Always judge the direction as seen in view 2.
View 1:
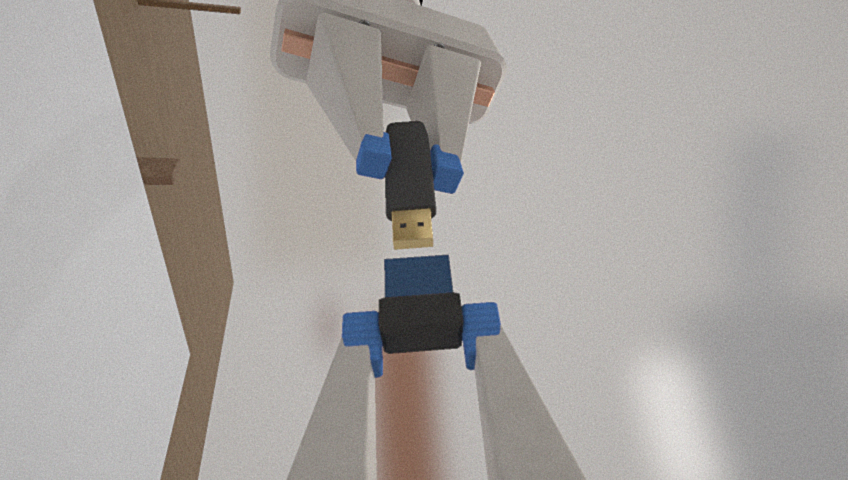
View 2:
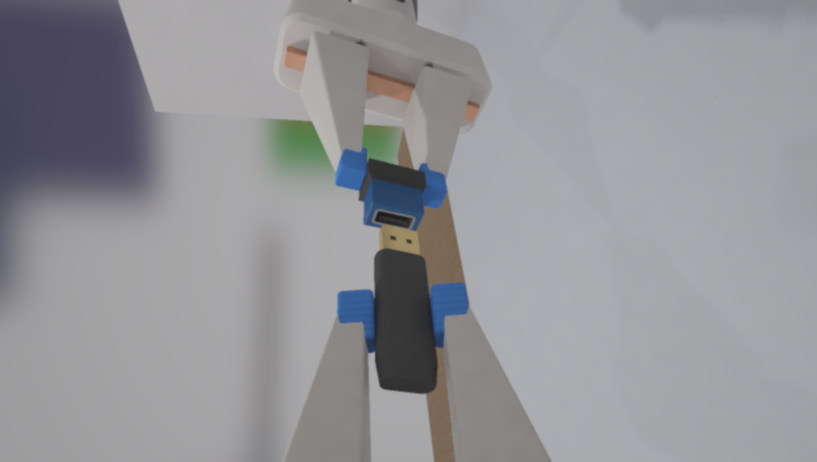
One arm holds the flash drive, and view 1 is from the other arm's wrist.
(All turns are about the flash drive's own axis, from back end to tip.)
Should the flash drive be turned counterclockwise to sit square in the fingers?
yes
